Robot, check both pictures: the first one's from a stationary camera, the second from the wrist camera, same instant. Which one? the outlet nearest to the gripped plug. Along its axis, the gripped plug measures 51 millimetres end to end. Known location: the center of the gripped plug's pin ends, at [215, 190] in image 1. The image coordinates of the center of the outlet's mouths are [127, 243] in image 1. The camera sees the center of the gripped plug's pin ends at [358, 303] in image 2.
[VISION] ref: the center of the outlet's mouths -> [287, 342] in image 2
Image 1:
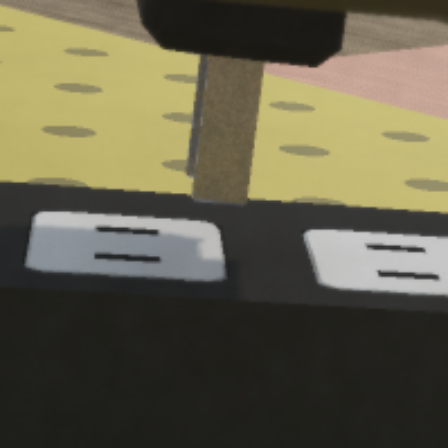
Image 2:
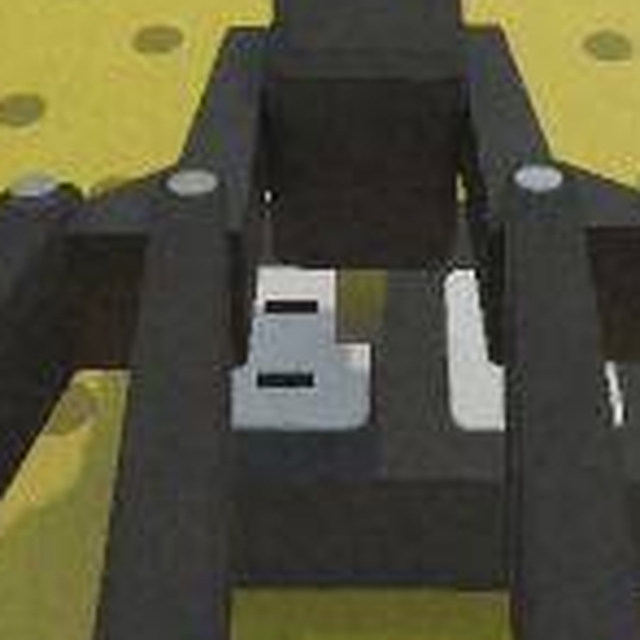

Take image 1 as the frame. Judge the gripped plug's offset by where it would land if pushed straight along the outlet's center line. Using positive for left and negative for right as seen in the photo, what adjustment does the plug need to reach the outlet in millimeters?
+9.6 mm

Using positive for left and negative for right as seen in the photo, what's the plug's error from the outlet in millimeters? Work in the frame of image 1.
-9.6 mm

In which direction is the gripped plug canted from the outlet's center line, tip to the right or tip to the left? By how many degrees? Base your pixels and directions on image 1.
left, 1.9°

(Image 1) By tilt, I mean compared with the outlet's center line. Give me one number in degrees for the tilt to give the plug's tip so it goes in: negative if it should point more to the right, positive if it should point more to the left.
-1.9°

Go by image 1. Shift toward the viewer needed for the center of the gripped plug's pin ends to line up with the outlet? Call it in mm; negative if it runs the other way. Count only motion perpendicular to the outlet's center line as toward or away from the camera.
0.4

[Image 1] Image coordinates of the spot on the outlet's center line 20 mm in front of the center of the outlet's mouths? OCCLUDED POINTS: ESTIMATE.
[140, 79]

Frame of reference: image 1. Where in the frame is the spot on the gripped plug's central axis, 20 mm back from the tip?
[235, 26]

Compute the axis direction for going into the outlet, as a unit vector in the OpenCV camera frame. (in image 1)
[-0.13, 0.97, 0.21]

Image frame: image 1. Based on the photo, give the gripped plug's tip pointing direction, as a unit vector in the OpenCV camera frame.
[-0.16, 0.97, 0.19]

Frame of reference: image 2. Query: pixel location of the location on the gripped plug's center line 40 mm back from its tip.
[365, 62]

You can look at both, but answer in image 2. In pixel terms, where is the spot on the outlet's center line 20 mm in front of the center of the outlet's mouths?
[282, 232]

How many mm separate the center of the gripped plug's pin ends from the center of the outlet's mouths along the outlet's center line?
7.3 mm

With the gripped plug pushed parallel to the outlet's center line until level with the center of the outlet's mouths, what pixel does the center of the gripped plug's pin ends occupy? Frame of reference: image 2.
[358, 342]

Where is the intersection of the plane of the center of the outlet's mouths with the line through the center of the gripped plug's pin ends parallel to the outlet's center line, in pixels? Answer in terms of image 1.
[210, 249]
